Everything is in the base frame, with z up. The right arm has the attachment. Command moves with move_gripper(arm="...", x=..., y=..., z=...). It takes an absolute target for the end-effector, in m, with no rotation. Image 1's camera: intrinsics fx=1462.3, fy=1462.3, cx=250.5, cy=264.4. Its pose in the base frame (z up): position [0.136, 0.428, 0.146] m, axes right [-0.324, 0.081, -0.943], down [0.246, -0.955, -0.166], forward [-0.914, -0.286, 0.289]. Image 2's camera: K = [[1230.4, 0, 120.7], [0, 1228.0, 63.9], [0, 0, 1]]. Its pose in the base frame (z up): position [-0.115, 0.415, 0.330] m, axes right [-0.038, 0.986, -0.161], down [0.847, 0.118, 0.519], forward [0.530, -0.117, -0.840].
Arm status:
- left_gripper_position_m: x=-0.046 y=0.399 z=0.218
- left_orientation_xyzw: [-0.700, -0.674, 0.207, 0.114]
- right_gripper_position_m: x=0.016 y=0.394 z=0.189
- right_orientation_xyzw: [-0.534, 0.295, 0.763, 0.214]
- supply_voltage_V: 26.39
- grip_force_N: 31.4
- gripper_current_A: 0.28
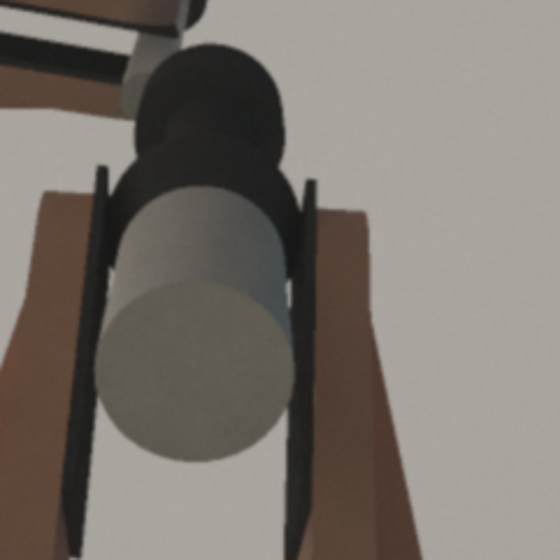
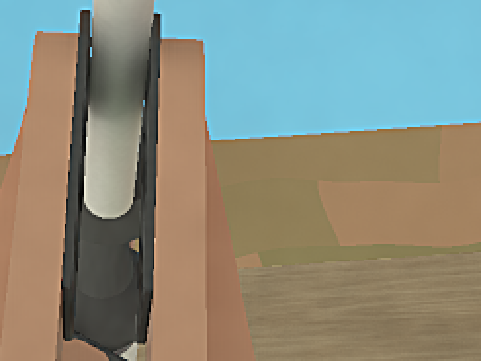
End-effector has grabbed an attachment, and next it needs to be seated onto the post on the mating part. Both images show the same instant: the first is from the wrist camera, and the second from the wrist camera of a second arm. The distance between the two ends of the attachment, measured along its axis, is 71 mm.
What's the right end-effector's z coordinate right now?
0.189 m

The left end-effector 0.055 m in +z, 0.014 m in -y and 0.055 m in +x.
move_gripper(arm="left", x=0.009, y=0.385, z=0.273)
